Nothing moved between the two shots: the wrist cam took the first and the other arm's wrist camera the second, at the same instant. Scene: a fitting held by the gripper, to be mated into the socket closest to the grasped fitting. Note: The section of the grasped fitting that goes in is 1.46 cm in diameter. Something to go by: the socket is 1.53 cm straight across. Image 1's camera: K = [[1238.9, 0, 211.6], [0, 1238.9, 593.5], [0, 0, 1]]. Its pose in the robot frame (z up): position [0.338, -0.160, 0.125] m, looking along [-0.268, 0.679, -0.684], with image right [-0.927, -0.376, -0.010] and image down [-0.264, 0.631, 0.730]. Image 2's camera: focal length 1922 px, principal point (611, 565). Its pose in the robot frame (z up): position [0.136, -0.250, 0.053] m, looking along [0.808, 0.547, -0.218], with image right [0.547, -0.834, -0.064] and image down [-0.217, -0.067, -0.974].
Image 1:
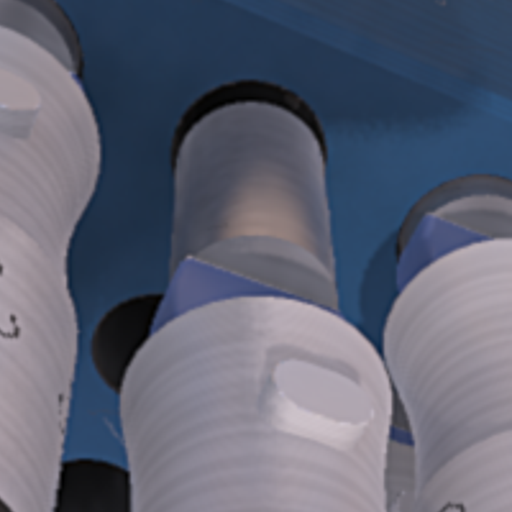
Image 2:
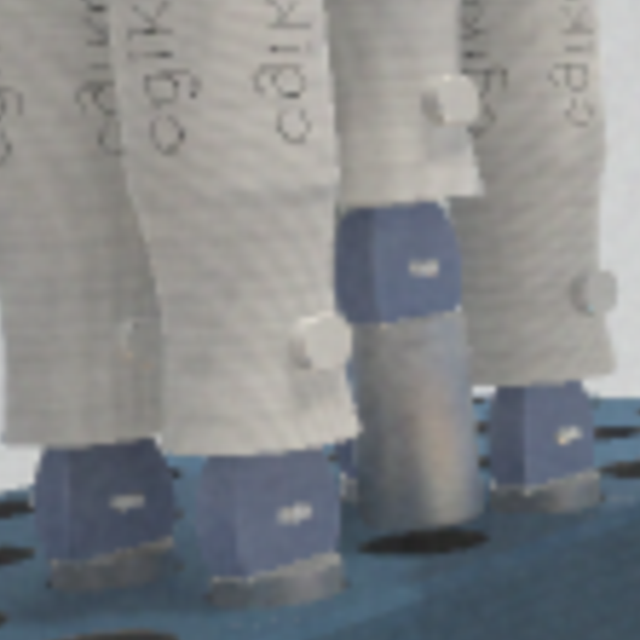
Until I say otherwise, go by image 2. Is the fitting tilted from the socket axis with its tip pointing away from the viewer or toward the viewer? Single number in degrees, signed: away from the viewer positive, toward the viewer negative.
0
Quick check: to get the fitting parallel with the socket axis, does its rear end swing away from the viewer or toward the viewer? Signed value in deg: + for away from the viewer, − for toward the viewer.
0
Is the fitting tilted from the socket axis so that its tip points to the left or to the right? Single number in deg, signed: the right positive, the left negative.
0
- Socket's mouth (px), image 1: (248, 156)
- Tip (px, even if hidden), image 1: (249, 170)
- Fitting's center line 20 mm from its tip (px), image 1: (252, 284)
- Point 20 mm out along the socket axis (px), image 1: (250, 265)
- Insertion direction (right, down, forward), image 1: [0.01, -0.73, 0.68]
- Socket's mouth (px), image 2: (423, 542)
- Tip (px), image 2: (422, 518)
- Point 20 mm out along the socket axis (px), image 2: (409, 377)
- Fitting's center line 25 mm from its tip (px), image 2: (402, 310)
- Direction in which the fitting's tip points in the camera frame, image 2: [0.07, 0.97, 0.22]
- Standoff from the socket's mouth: 3.0 mm
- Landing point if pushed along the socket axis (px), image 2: (424, 542)
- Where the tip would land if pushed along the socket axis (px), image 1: (249, 155)
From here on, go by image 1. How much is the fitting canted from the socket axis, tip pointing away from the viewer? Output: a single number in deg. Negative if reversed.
0
